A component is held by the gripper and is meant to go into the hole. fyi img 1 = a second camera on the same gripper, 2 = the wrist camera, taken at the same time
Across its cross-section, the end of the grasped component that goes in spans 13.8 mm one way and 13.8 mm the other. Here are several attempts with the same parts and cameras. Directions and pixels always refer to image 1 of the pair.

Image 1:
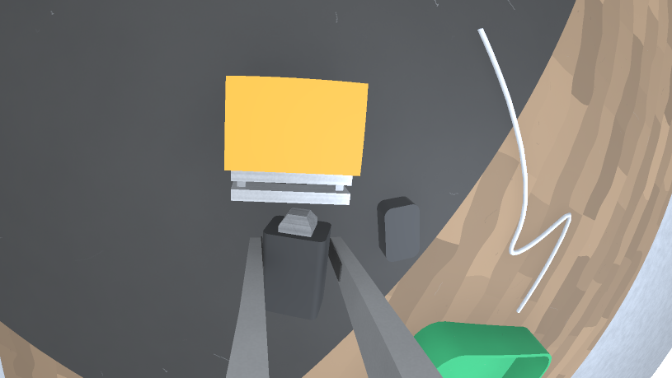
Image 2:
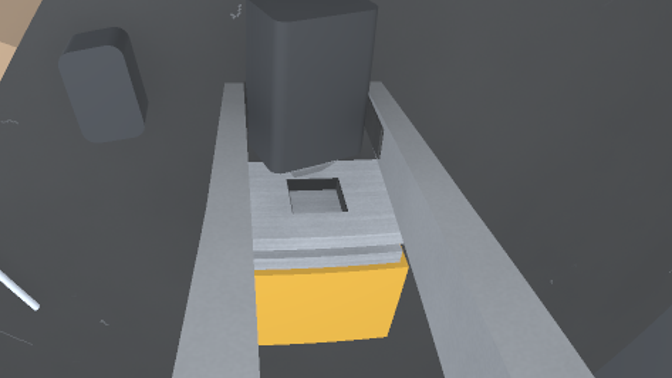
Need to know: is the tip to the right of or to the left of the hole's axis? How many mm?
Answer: Right, 5 mm
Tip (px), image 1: x=299, y=211
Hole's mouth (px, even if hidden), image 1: x=288, y=188

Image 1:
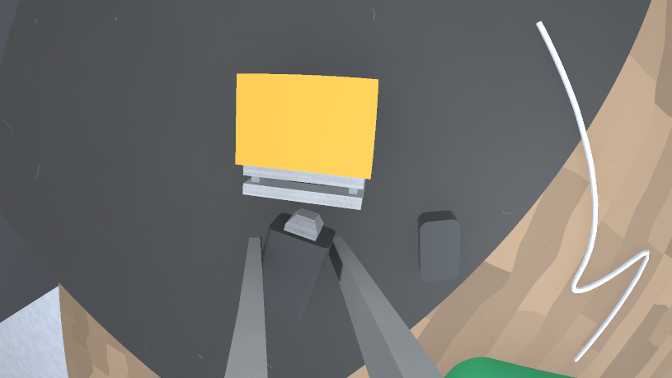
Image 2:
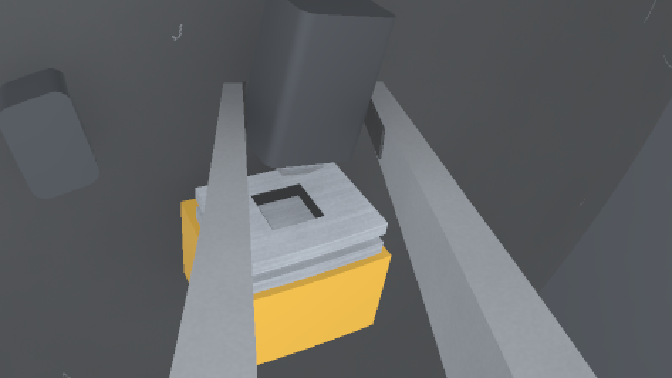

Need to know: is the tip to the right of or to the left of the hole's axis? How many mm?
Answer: 0 mm
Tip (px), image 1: x=307, y=213
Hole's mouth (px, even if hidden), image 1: x=310, y=189

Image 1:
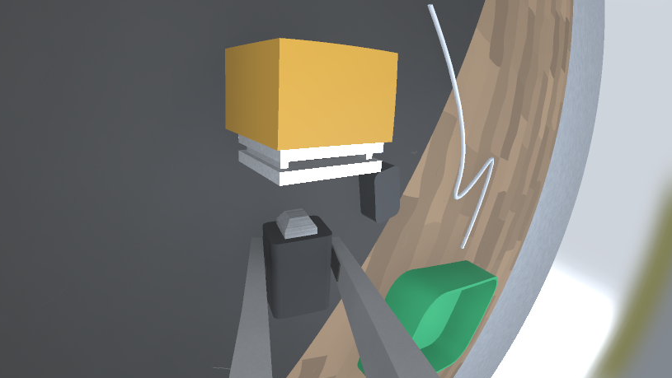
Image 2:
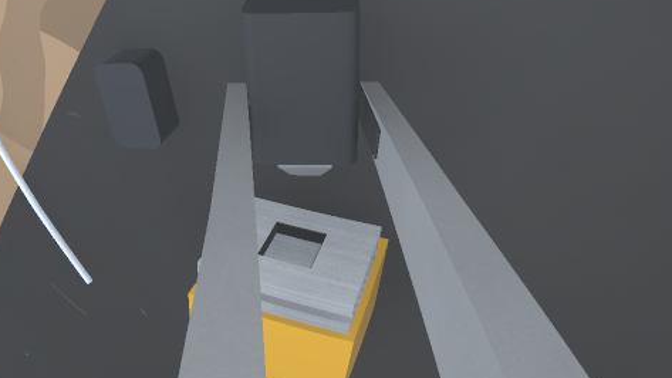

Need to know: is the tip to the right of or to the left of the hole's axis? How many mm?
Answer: Left, 4 mm
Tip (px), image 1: x=296, y=213
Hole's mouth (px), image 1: x=308, y=165
